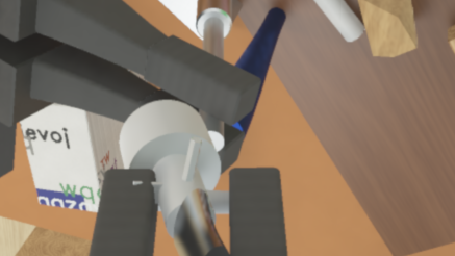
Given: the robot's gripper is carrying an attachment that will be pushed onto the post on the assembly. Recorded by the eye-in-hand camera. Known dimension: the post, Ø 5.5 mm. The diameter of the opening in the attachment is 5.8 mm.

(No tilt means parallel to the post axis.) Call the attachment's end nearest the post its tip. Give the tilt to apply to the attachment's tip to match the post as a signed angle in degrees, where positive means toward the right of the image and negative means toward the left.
+13°
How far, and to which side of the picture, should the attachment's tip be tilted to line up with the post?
13° to the right
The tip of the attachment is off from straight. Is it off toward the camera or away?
away
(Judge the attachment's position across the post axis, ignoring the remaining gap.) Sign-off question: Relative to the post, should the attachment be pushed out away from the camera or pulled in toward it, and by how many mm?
Out away from the camera, 6.4 mm
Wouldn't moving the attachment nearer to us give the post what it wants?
No
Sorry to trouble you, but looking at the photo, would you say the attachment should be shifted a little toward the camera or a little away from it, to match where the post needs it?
away
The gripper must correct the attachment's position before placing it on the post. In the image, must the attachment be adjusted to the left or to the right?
To the right
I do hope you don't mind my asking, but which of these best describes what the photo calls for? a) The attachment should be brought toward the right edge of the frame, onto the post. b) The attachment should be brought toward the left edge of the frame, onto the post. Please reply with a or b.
a
